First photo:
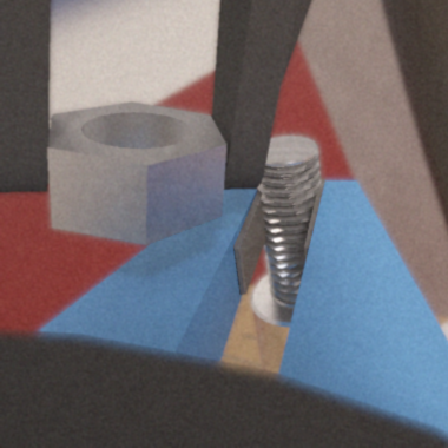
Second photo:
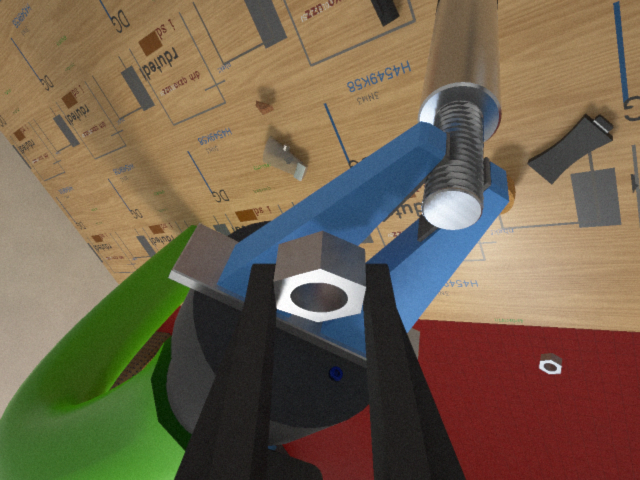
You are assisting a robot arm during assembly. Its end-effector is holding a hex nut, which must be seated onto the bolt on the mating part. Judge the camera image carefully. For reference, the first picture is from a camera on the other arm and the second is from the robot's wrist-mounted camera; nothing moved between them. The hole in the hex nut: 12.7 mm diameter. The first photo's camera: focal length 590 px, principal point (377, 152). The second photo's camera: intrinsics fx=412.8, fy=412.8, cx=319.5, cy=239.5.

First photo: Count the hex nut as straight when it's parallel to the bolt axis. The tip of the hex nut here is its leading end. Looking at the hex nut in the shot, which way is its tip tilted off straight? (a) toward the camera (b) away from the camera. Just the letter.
a
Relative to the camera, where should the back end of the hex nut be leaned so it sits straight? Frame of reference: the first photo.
Toward the camera
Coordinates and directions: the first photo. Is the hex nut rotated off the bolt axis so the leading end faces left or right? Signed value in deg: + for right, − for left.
-11
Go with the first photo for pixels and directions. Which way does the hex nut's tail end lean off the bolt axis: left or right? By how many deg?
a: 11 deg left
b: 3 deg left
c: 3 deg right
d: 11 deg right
d
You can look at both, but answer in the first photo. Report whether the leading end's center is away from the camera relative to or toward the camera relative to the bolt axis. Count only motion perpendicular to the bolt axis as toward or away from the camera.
toward
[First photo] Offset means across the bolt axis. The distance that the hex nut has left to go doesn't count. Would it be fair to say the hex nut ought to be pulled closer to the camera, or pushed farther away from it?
pushed
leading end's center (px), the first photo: (137, 202)
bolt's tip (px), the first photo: (285, 148)
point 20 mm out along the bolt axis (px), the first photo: (273, 34)
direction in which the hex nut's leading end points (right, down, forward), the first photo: [-0.15, 0.92, 0.35]
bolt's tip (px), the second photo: (451, 211)
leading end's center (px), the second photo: (321, 260)
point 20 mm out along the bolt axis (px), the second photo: (445, 295)
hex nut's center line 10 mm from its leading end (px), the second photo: (319, 297)
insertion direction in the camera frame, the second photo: [0.25, -0.75, 0.61]
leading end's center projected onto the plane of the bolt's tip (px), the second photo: (326, 242)
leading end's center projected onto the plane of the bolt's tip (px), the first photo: (146, 237)
